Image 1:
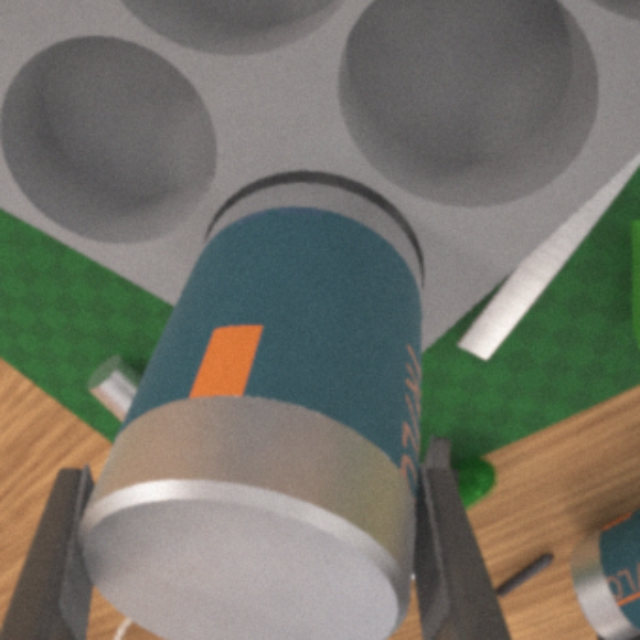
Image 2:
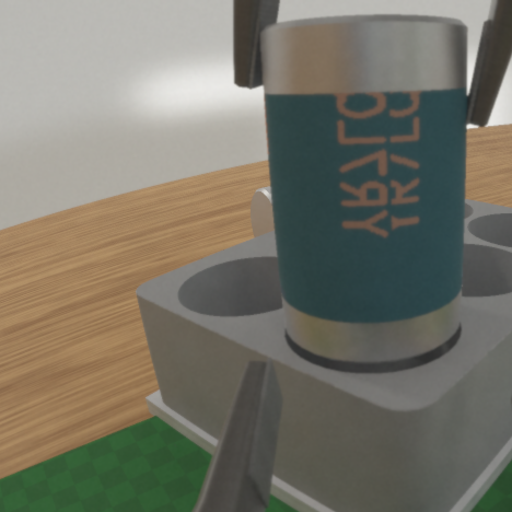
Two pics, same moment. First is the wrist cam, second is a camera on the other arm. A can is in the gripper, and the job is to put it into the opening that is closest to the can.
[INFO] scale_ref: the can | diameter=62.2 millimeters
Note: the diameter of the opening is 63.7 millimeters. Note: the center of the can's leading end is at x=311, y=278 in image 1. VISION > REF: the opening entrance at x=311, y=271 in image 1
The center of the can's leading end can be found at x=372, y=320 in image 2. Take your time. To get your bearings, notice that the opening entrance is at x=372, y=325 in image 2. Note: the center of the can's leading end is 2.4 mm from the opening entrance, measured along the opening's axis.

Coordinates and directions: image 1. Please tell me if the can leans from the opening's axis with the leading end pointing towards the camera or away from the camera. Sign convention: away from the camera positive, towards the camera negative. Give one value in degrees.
0
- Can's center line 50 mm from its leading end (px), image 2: x=368, y=182
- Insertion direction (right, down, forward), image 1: [0.18, -0.72, 0.67]

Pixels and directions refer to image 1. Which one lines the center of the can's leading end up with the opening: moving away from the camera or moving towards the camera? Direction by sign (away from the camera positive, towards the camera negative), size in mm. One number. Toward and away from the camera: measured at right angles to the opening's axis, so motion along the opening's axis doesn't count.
-0.7

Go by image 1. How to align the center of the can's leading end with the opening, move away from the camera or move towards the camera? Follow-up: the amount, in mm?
Towards, 0.7 mm
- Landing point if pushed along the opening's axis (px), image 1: x=312, y=274

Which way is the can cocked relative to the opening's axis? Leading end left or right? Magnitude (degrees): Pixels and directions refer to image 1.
0 deg
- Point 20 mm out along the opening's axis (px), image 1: x=302, y=313
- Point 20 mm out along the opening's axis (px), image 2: x=371, y=274

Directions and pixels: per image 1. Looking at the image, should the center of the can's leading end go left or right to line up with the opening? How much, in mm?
Left, 0.2 mm
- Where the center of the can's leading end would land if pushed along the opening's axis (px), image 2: x=372, y=326
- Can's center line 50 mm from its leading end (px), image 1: x=282, y=401
